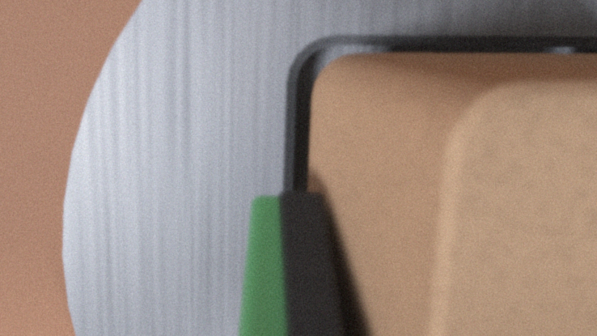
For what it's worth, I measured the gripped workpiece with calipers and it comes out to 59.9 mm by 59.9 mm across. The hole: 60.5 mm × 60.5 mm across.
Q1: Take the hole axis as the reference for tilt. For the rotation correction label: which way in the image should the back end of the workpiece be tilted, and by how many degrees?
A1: Left, 10°
